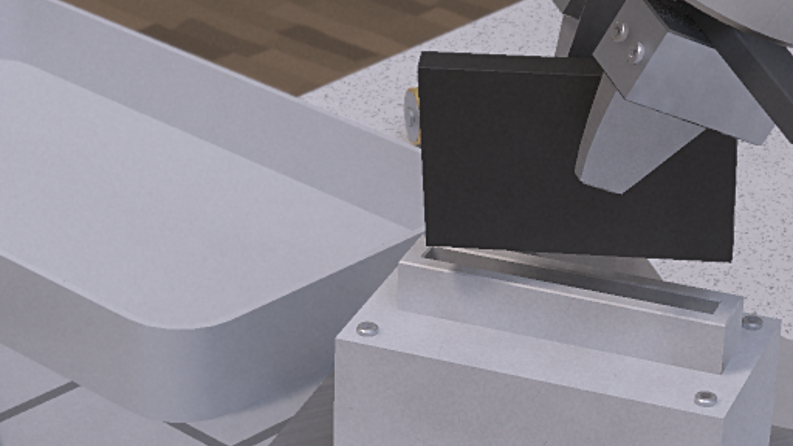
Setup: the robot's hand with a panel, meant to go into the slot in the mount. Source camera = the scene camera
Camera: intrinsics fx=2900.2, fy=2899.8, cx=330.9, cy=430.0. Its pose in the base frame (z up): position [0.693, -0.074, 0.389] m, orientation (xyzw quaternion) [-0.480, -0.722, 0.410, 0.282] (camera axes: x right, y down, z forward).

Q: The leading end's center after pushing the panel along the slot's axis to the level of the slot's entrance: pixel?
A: [576, 288]
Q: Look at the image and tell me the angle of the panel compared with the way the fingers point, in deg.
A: 34
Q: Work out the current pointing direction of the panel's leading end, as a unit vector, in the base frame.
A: [-0.21, 0.00, -0.98]
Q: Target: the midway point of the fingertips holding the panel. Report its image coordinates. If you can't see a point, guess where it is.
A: [579, 161]
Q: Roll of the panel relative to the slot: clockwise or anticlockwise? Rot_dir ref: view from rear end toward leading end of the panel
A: anticlockwise
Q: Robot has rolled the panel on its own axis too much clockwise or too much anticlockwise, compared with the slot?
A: anticlockwise
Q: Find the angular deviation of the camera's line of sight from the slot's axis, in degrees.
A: 63
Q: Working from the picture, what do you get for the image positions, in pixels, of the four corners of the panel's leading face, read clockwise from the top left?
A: [430, 229], [733, 245], [731, 263], [425, 246]
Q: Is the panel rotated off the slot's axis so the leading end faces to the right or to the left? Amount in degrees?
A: 3° right
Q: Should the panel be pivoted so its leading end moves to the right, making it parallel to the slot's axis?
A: no
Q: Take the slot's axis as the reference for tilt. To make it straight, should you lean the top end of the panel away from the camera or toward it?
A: away
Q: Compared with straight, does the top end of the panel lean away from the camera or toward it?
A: toward
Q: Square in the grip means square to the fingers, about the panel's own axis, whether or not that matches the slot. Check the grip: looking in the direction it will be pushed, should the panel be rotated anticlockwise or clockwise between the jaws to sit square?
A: It should be rotated anticlockwise between the jaws.
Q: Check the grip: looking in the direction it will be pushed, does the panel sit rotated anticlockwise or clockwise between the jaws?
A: It sits rotated clockwise between the jaws.
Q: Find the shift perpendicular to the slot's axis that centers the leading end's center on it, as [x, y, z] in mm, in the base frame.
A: [-4.2, -3.0, 0.0]
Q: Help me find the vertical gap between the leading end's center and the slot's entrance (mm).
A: 10.4
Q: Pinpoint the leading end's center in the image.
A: [579, 246]
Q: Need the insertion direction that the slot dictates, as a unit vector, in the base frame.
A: [0.00, 0.00, -1.00]
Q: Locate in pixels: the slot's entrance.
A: [569, 278]
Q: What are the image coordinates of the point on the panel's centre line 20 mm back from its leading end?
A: [578, 172]
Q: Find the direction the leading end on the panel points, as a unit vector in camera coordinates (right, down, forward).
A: [0.06, 0.75, 0.66]
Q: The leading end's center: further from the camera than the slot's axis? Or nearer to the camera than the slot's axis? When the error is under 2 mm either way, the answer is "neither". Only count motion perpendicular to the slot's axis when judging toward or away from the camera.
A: nearer
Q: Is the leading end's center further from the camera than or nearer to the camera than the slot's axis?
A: nearer
